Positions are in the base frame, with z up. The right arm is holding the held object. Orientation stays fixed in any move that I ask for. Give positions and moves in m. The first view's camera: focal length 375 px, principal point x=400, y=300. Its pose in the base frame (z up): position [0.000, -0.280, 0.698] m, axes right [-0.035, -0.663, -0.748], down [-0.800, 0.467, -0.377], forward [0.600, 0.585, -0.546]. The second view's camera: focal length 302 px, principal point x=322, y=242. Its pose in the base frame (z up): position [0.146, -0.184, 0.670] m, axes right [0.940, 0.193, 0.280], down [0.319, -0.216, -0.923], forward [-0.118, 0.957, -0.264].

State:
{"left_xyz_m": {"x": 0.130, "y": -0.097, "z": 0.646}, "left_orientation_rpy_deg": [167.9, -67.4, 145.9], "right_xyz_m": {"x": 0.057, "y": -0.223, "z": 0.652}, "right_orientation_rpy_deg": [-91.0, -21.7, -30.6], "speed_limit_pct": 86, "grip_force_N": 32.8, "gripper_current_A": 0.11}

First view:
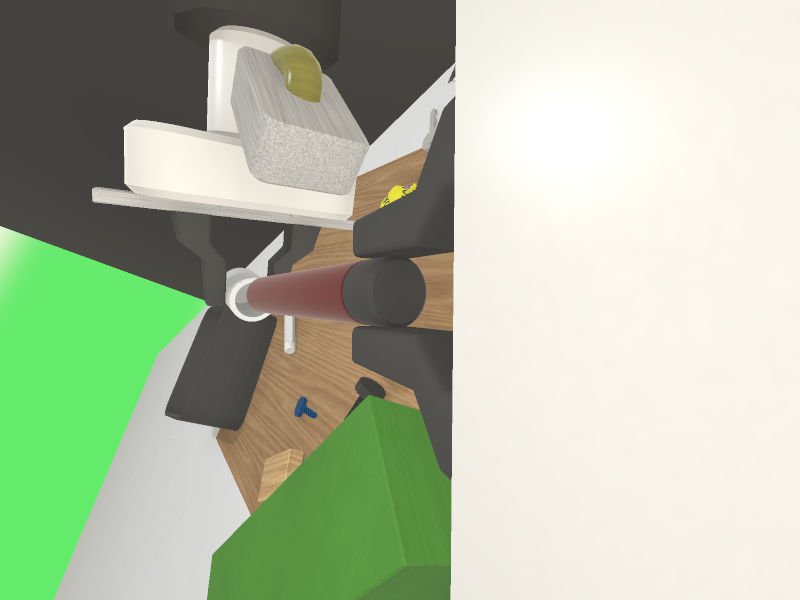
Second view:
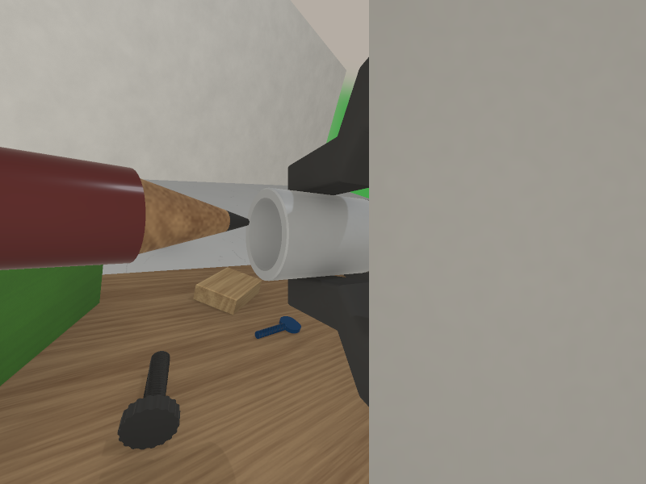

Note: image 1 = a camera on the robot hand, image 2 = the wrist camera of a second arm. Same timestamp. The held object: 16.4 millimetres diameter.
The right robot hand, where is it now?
{"x": 0.057, "y": -0.223, "z": 0.652}

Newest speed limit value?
86%
